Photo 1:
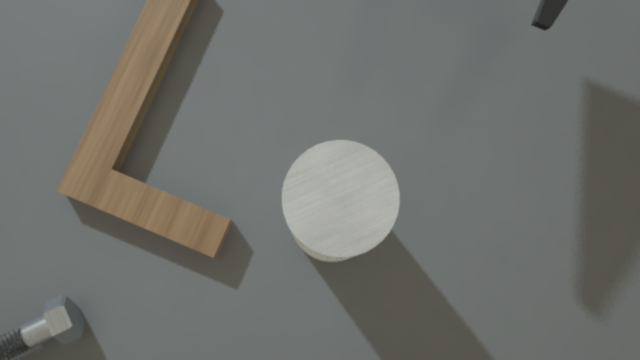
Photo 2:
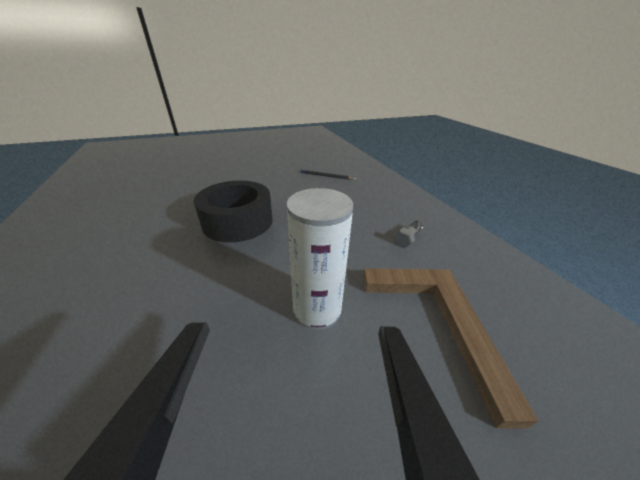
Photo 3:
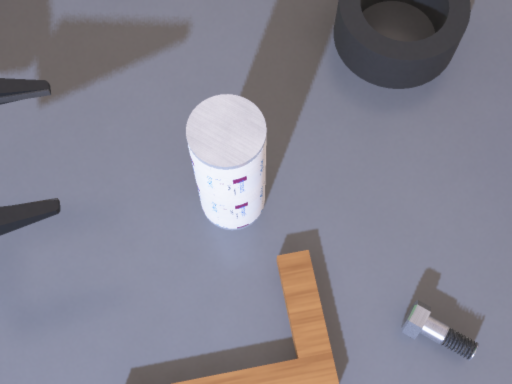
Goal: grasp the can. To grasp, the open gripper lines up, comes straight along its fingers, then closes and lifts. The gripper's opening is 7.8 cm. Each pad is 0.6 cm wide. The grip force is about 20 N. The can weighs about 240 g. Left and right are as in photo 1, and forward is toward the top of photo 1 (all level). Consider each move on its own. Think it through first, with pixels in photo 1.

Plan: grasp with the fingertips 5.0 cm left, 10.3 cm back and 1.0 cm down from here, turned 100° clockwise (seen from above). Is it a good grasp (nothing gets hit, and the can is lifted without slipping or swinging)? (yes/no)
Open fingertips: (304, 279) and (394, 140)
Their height above the table: 12.0 cm
Way in: clear.
The fingers overlap it by 2.0 cm from their tips.
Width at the pads: 5.0 cm
Once gripped, the pads press on it about 15° from head-on.
Weight: about 240 g
Center of mass: (335, 211)
The pads can hold that.
Answer: yes

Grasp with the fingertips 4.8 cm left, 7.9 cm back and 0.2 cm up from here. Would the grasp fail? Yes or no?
Open fingertips: (278, 121) and (436, 189)
Their height above the table: 13.2 cm
Way in: clear.
The fingers overlap it by 0.5 cm from their tips.
They meet a corner or a slope.
That's too steep for friction to hold.
Answer: Yes

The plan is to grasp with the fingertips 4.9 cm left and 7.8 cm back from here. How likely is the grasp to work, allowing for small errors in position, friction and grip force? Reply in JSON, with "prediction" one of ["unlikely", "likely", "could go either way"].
Open fingertips: (275, 118) and (432, 186)
Their height above the table: 13.1 cm
Way in: clear.
The fingers overlap it by 0.5 cm from their tips.
They meet a corner or a slope.
That's too steep for friction to hold.
Answer: {"prediction": "unlikely"}

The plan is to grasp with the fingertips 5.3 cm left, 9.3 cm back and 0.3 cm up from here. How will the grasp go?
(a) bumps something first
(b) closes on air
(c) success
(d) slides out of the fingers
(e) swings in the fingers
Open fingertips: (266, 149) and (425, 219)
Their height above the table: 13.4 cm
Way in: clear.
The fingers overlap it by 2.0 cm from their tips.
Width at the pads: 5.0 cm
Once gripped, the pads press on it about 15° from head-on.
Weight: about 240 g
Center of mass: (335, 211)
The pads can hold that.
Answer: c

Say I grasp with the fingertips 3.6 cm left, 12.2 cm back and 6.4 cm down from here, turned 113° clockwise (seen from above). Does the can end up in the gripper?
Open fingertips: (319, 303) and (422, 204)
Their height above the table: 6.7 cm
Way in: clear.
Between the pads: nothing. They close 0.4 cm short of it.
Answer: No.
